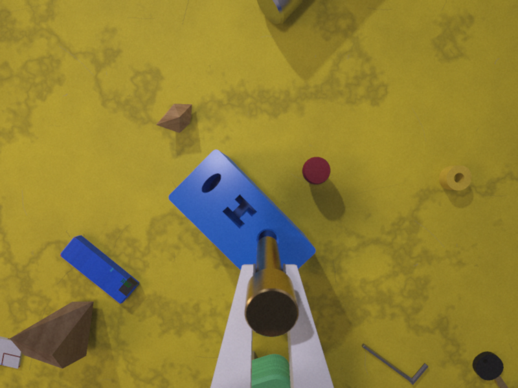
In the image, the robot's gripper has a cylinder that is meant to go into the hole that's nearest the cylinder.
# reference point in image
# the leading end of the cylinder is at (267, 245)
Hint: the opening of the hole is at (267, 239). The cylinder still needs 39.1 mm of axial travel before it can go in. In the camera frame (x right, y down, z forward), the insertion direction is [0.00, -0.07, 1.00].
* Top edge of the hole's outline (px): (267, 230)
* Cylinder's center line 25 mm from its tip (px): (268, 267)
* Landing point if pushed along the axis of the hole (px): (266, 230)
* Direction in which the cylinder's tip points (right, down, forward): [0.00, -0.19, 0.98]

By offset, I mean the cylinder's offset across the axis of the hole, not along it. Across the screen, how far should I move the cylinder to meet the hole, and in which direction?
1.1 mm to the right

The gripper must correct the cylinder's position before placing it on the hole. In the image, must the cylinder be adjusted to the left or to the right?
To the right

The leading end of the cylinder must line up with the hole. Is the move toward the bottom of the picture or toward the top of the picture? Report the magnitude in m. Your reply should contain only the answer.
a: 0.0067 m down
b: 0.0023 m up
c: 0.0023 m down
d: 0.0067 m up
a

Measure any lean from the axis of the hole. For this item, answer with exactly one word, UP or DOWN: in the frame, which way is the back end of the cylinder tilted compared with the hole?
DOWN

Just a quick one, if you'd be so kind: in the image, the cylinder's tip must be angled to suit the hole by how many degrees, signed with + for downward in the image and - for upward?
+6°
